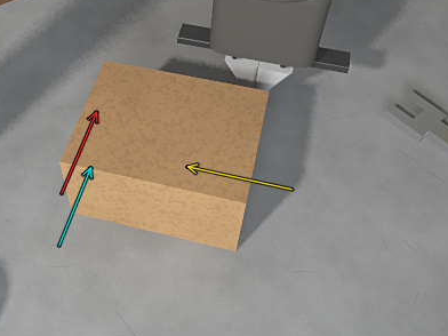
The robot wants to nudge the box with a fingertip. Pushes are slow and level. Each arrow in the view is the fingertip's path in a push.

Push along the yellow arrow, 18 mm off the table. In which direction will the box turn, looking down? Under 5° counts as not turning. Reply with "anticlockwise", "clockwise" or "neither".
neither
